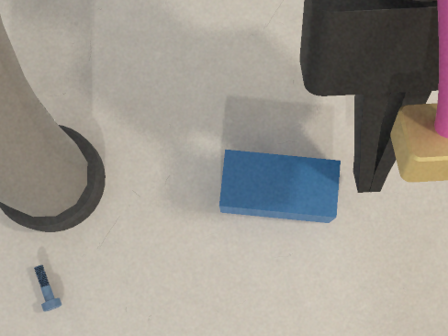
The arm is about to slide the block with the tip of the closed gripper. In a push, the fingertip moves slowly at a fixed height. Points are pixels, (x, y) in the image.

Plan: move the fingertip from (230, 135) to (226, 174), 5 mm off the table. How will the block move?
It slides, and turns counterclockwise by about 20° (seen from above).
